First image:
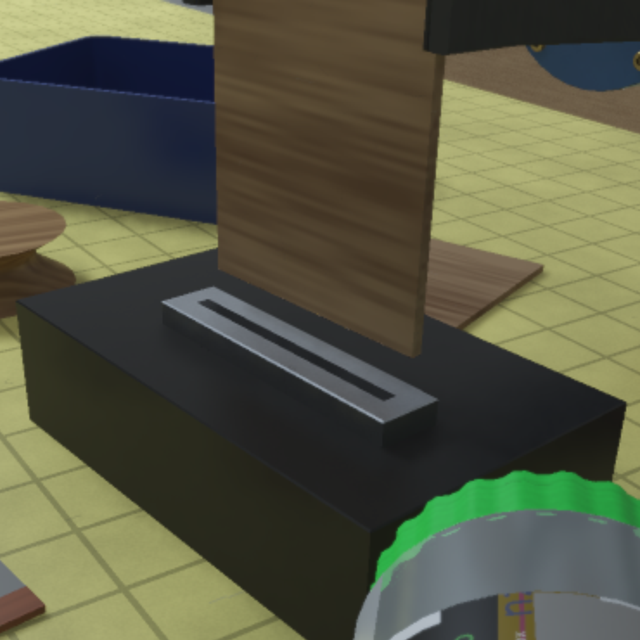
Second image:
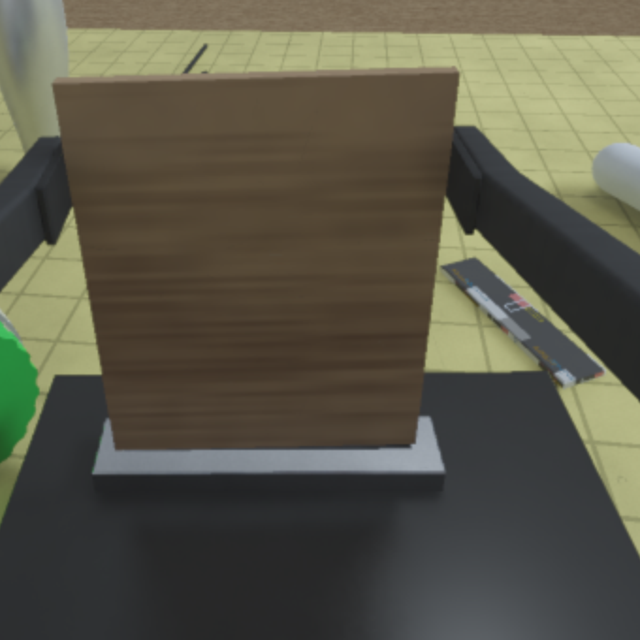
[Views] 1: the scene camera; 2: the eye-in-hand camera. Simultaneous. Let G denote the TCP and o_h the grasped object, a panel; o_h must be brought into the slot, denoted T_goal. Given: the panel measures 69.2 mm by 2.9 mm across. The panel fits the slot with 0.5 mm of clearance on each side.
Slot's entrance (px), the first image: (287, 345)
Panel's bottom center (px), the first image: (310, 308)
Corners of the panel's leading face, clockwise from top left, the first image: (218, 269), (227, 266), (420, 354), (411, 358)
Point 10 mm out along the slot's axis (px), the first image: (288, 307)
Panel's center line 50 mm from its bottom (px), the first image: (316, 97)
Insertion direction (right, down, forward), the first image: [-0.02, 0.87, 0.49]
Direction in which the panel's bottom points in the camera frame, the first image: [-0.02, 0.87, 0.49]
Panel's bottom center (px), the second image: (264, 442)
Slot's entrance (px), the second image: (267, 443)
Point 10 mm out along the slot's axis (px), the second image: (266, 414)
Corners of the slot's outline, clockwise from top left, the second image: (126, 437), (409, 436), (412, 449), (123, 450)
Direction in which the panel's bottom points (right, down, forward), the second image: [0.03, 0.88, 0.48]
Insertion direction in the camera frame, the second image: [0.03, 0.88, 0.48]
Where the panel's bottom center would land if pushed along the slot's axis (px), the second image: (265, 466)
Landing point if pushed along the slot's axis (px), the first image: (310, 338)
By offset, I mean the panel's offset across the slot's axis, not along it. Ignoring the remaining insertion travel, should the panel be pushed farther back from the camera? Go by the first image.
No.
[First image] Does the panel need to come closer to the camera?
Yes.
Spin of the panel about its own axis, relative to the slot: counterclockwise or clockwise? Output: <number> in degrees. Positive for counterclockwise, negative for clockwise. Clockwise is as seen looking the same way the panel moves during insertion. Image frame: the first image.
1
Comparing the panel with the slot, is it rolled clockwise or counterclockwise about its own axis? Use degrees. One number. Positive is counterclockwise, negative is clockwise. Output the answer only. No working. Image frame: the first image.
1
